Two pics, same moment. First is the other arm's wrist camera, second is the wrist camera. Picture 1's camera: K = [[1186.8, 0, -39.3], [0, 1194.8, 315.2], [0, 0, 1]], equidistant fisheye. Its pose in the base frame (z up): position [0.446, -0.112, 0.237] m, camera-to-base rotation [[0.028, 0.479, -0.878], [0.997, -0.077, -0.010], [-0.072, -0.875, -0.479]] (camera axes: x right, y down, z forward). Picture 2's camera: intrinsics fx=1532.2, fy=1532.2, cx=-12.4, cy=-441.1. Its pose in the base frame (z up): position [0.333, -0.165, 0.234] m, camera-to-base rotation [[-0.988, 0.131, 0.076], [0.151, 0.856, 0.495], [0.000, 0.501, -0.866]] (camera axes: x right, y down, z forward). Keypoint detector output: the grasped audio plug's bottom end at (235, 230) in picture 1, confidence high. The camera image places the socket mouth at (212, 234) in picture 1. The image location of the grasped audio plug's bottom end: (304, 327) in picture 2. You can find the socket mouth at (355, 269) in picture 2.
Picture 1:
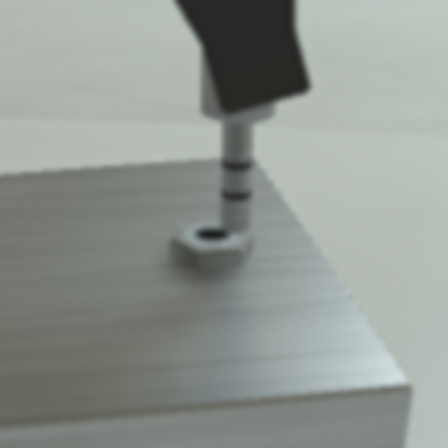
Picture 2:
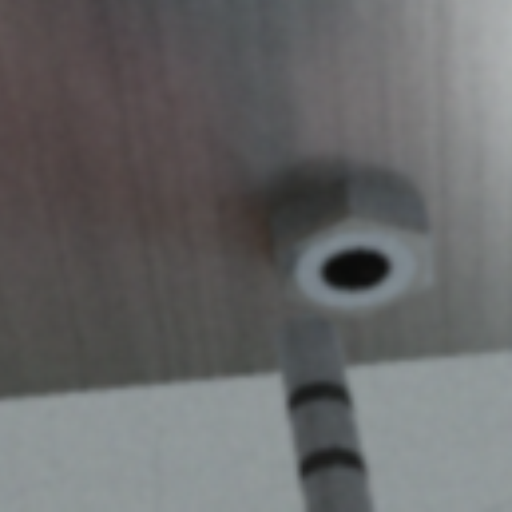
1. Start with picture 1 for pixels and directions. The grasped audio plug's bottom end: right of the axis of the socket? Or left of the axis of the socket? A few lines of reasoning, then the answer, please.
Tip at (235, 230), socket at (212, 234)
Gap along the axis ≈ 2.0 mm
Pushed straight in, it lands at (234, 246)
Its miss has a component of 22.7 px right
Scale that way ≈ 8.74 px/mm
Offset = 22.7 / 8.74 = 2.6 mm
Answer: right
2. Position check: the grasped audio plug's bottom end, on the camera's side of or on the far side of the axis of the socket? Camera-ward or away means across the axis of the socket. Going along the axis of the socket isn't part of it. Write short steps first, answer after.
Picture 1: tip at (235, 230), socket at (212, 234)
Picture 2: tip at (304, 327), socket at (355, 269)
Let g be the gap along the axis, d the offset away from picture 1's camera, and s the offset to the right in picture 1
s ≈ 2.6 mm
In picture 1 it looks 0.6 mm out along the axis: 0.91 g + 0.42 d = 0.6
In picture 2 it looks -3.5 mm across the axis (right is positive): 0.94 d - 0.34 s = -3.5
Solving: g = 1.9 mm, d = -2.8 mm
Answer: camera's side
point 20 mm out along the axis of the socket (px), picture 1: (214, 66)
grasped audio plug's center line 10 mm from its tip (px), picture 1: (237, 145)
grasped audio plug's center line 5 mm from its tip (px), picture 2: (321, 415)
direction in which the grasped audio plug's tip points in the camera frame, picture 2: [0.00, -0.50, 0.87]
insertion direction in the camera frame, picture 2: [0.00, -0.50, 0.87]
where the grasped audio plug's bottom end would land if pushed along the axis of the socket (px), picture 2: (298, 295)
